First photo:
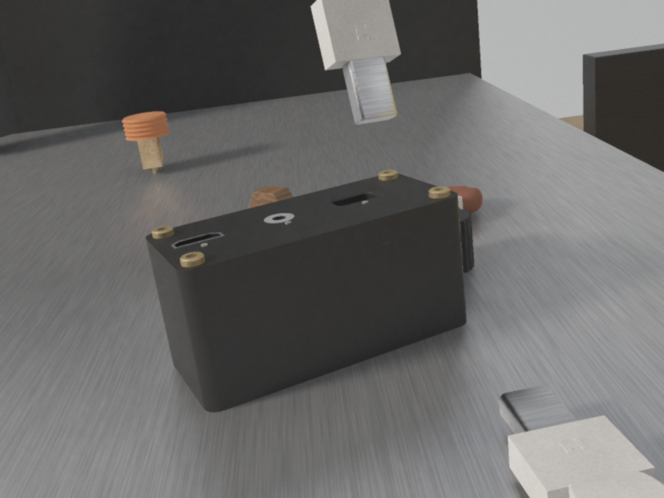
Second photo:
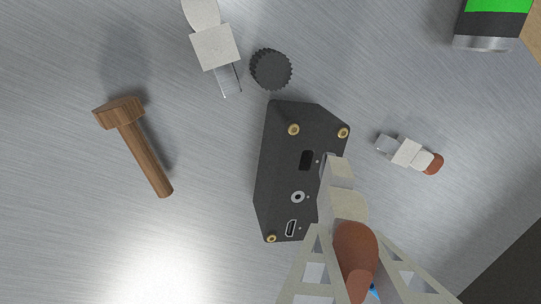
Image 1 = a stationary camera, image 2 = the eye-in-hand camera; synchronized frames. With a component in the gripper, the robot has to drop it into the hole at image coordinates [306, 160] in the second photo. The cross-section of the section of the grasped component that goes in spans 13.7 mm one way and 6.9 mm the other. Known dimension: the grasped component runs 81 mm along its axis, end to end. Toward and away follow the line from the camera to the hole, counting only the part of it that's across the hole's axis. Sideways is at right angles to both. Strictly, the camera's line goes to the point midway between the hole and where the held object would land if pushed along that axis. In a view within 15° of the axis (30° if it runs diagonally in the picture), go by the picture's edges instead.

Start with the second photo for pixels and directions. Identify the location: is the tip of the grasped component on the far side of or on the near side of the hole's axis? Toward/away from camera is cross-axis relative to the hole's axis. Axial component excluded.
near side

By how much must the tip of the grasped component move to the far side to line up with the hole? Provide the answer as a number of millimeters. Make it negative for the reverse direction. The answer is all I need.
7.3

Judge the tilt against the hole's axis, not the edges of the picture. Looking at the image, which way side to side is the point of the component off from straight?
Right

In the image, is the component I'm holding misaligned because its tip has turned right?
Yes

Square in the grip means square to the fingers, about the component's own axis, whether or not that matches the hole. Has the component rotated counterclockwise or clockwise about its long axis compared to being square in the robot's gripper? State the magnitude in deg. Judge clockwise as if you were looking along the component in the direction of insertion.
1° clockwise

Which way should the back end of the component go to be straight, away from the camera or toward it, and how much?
Away from the camera, 17 degrees.

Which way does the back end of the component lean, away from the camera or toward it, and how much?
Toward the camera, 17 degrees.
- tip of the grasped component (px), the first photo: (376, 120)
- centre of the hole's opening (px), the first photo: (354, 198)
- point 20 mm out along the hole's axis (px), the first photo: (347, 139)
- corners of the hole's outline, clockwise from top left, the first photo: (329, 201), (368, 191), (379, 195), (340, 206)
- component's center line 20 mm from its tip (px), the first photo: (362, 60)
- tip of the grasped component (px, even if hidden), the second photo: (327, 163)
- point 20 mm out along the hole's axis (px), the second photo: (318, 177)
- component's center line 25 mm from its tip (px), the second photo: (332, 185)
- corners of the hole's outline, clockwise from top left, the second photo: (303, 150), (314, 150), (309, 171), (298, 170)
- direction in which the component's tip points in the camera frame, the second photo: [0.08, -0.36, 0.93]
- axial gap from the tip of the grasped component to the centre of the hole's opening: 24.3 mm
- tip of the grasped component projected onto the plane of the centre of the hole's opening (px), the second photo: (310, 145)
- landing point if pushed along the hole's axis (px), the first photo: (383, 191)
